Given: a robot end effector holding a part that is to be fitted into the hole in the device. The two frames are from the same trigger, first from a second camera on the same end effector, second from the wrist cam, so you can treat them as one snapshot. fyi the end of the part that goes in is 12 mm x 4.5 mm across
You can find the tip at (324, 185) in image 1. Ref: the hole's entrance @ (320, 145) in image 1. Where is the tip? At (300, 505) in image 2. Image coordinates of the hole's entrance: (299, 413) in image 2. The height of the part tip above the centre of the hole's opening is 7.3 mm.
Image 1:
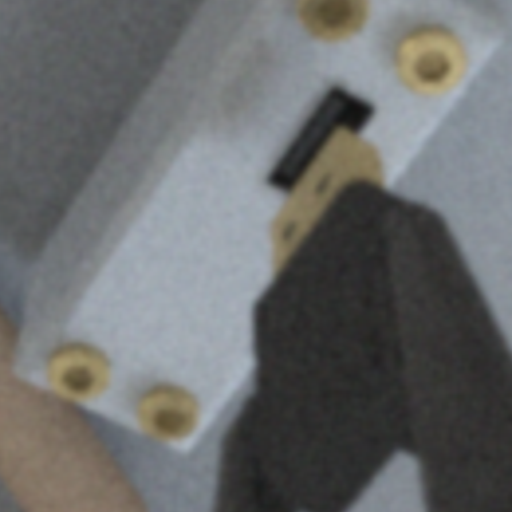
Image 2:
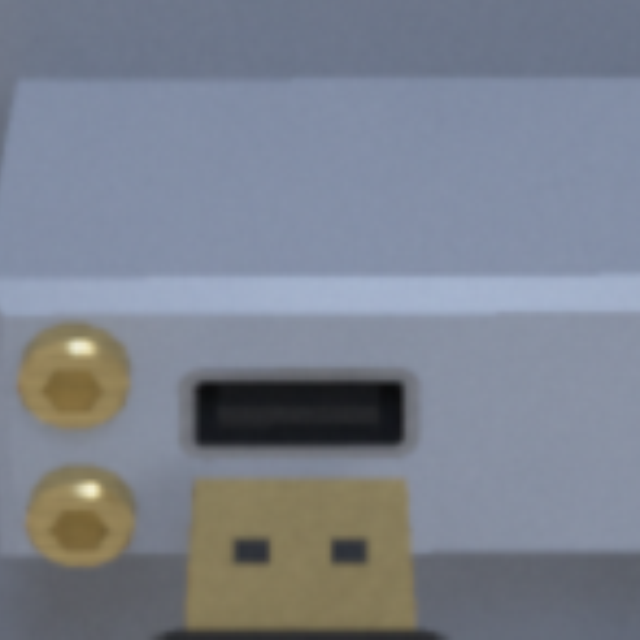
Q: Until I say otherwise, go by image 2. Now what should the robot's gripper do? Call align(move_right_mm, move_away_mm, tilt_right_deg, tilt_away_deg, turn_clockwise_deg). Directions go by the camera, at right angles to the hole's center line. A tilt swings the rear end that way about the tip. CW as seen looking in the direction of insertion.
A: align(0.0, 0.0, 0, 0, 0)
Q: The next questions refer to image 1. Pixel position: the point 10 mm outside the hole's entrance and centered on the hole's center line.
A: (325, 201)
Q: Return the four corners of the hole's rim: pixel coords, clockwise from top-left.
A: (333, 82), (379, 107), (307, 204), (263, 181)
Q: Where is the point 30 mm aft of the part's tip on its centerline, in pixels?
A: (346, 396)
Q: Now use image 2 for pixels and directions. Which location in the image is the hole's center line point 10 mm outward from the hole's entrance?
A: (300, 541)
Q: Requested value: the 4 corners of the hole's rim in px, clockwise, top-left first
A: (192, 380), (405, 379), (404, 446), (193, 447)
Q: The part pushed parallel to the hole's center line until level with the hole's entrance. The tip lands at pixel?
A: (299, 413)
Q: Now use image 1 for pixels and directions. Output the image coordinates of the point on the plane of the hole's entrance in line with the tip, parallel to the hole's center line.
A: (320, 145)
